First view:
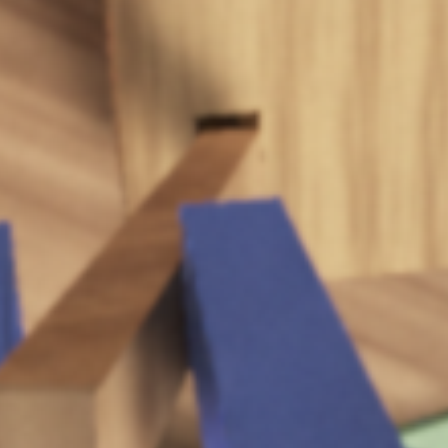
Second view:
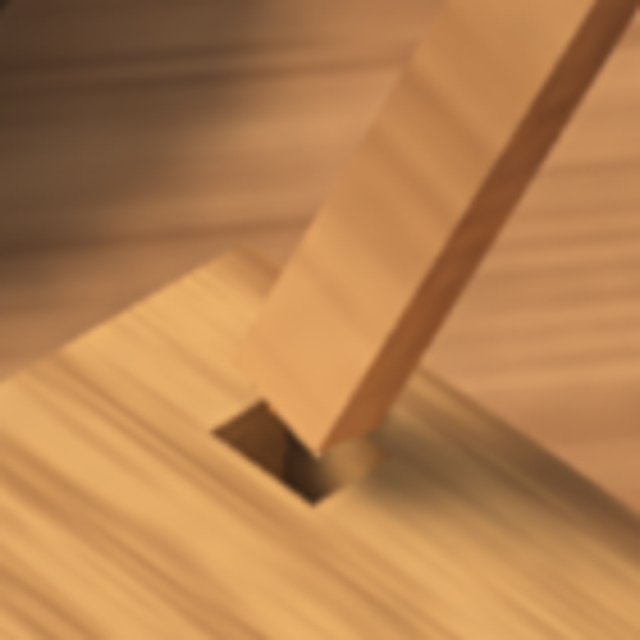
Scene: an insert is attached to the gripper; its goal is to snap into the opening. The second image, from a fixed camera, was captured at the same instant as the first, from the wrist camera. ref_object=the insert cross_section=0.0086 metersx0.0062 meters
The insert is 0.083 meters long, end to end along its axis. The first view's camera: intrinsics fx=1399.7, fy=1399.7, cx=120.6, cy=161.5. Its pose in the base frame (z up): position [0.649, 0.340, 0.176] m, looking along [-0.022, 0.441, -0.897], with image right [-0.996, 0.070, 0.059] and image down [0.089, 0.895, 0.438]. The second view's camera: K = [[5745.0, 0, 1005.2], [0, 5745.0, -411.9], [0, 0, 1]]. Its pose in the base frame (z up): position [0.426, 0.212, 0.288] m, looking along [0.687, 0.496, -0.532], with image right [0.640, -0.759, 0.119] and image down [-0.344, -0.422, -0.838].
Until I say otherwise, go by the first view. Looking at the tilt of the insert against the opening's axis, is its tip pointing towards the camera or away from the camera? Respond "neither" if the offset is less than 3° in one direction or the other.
Away
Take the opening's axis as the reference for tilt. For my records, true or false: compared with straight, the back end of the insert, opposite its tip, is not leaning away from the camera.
True
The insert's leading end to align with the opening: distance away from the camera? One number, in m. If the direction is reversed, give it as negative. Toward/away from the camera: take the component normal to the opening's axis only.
-0.0002
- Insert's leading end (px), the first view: [233, 170]
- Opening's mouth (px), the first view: [228, 153]
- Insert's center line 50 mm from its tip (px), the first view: [154, 295]
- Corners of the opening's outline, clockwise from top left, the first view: [194, 116], [260, 110], [262, 189], [198, 195]
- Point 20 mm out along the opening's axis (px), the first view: [255, 242]
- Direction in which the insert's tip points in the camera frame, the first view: [0.19, -0.18, 0.96]
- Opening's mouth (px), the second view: [301, 444]
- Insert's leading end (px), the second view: [302, 397]
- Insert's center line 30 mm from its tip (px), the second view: [502, 71]
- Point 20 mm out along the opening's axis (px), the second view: [318, 203]
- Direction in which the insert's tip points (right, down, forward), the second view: [-0.47, 0.74, 0.48]
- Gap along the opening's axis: 0.0039 m
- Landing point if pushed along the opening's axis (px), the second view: [299, 443]
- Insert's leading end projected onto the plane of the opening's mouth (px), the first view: [229, 154]
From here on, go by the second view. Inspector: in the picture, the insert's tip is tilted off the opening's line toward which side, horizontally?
Left
